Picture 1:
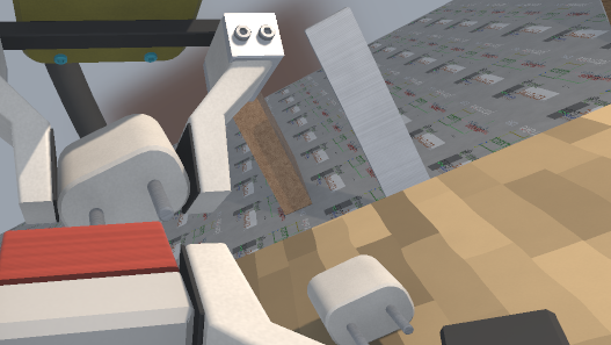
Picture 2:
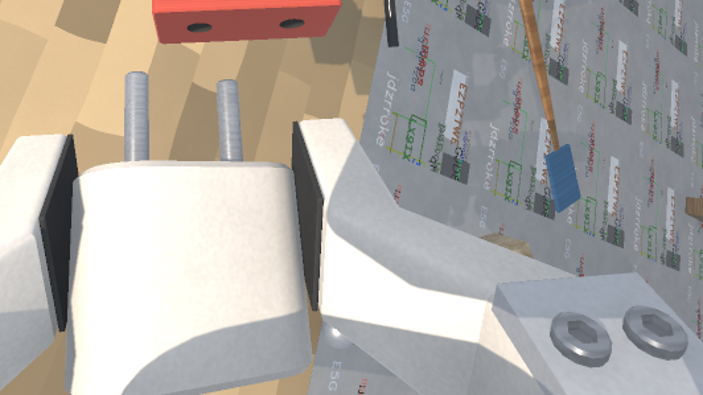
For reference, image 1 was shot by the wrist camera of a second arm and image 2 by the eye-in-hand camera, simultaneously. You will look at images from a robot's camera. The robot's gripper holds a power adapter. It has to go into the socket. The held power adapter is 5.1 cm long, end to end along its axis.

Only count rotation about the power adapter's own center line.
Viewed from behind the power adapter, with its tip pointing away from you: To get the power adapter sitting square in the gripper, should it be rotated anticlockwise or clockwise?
Anticlockwise
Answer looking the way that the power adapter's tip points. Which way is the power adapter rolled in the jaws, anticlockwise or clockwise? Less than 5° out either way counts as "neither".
Clockwise
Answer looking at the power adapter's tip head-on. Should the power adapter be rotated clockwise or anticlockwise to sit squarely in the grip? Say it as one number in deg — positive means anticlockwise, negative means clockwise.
-25
